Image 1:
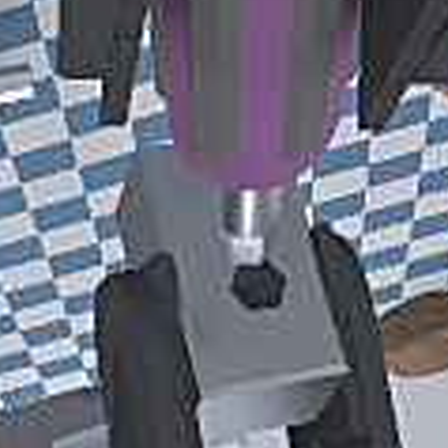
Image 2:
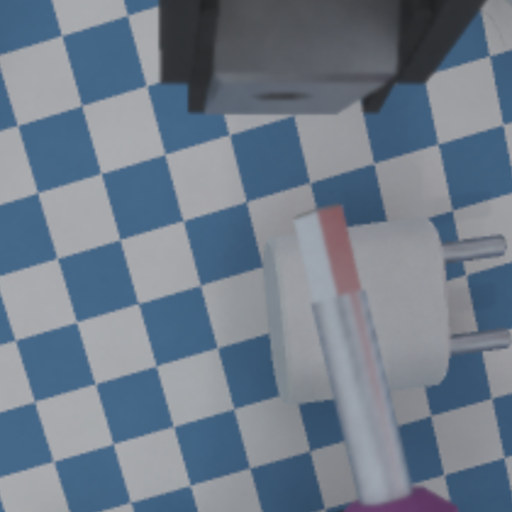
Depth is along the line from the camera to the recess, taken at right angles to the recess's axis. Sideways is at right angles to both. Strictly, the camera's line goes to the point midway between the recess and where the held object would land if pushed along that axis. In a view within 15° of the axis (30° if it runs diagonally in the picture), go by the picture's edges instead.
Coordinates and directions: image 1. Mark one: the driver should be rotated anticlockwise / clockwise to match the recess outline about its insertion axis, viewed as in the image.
anticlockwise

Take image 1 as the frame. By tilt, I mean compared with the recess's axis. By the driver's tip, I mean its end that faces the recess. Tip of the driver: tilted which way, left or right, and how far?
7° to the right

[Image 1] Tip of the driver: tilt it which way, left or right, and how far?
7° to the left

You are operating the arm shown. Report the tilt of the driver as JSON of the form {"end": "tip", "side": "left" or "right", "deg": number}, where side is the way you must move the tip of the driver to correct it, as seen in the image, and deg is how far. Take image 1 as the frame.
{"end": "tip", "side": "left", "deg": 7}

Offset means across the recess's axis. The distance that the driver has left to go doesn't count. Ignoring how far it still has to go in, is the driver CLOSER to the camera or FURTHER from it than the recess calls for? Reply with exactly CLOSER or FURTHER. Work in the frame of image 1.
CLOSER

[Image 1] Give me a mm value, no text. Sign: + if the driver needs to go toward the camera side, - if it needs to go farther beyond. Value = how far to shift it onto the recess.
-2.8

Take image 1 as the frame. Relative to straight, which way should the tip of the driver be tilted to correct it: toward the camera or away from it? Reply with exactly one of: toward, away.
toward

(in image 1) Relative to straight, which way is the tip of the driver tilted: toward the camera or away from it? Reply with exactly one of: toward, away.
away

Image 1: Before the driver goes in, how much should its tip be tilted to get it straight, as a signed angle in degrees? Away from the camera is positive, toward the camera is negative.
-15°

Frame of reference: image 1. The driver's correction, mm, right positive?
3.5 mm
